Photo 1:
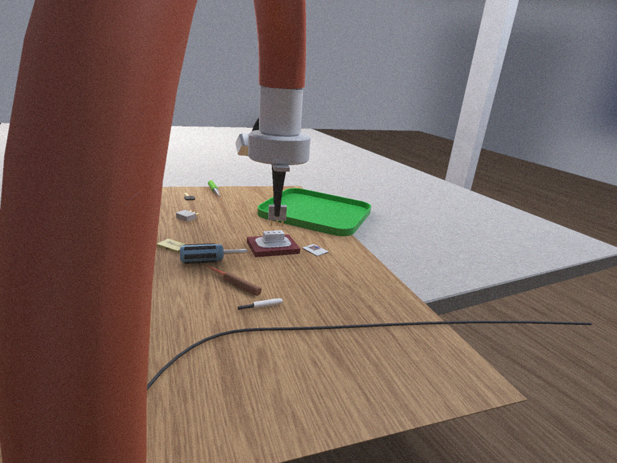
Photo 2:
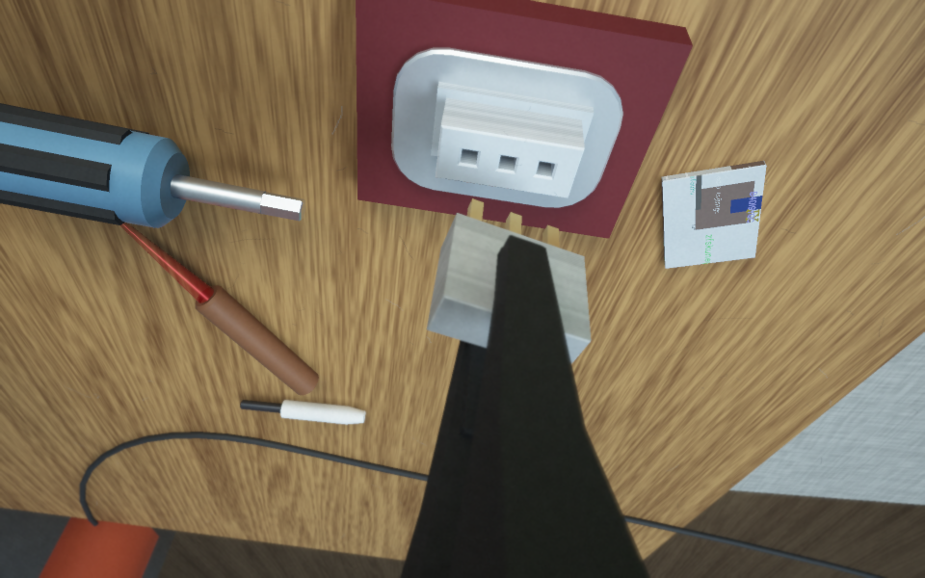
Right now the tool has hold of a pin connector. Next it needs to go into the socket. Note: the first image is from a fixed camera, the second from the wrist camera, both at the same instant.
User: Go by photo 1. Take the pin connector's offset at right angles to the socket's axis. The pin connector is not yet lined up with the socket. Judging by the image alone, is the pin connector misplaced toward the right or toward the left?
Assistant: Toward the right
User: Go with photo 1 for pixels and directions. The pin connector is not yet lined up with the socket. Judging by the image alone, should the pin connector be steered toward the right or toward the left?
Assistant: Toward the left
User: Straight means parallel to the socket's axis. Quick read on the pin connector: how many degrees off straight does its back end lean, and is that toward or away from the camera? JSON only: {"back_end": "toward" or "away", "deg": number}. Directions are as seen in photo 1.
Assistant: {"back_end": "away", "deg": 2}
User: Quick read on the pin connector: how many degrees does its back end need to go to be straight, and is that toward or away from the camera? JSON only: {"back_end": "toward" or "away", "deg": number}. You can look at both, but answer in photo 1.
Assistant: {"back_end": "toward", "deg": 2}
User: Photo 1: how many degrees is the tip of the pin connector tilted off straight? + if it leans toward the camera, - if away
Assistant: +2°
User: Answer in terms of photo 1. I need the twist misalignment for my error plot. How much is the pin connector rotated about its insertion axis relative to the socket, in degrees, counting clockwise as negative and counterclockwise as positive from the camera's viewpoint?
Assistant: -12°
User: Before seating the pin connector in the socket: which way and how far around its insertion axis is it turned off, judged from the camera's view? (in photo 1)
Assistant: clockwise 12°
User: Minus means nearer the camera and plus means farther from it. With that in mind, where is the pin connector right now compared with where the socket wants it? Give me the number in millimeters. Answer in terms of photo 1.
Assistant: -3.0 mm
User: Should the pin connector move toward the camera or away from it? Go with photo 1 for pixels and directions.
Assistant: away
